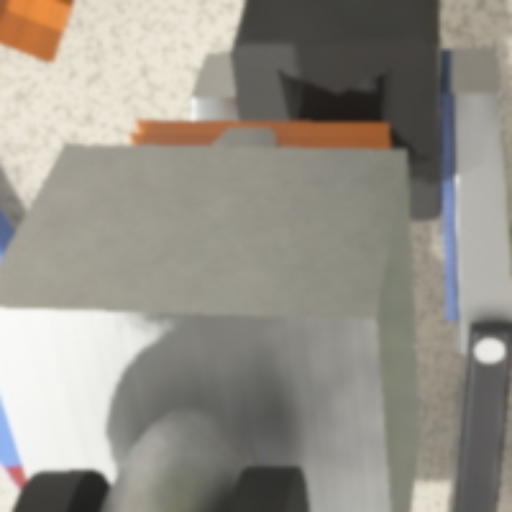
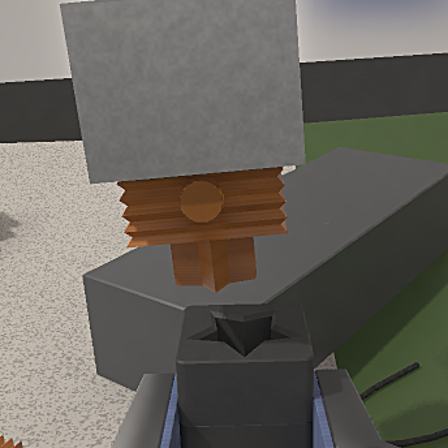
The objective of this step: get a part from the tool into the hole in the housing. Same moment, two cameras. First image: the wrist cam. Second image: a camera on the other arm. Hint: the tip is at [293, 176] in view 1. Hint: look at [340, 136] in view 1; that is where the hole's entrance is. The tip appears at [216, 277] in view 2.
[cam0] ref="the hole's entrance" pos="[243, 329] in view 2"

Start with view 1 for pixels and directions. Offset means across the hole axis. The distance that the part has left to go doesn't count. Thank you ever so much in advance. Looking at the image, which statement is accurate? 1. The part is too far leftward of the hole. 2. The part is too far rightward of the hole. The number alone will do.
1
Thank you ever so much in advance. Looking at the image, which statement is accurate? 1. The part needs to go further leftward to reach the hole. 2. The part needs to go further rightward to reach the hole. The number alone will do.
2
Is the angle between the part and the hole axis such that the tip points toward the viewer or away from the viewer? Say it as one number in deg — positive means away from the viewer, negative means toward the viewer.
-1.1
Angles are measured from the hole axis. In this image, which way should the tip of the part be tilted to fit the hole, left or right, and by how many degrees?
Left, 3.7 degrees
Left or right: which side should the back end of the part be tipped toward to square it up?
Right
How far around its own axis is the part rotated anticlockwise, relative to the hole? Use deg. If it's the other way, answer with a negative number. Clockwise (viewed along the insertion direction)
0.0
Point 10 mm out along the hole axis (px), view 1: [335, 176]
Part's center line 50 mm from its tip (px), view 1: [212, 451]
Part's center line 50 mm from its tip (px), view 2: [187, 15]
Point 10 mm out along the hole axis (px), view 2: [242, 284]
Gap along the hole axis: 11.2 mm
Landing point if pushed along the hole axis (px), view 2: [218, 328]
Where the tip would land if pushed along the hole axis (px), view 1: [300, 132]
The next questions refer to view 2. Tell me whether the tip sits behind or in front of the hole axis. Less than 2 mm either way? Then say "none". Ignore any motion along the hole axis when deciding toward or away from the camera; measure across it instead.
none
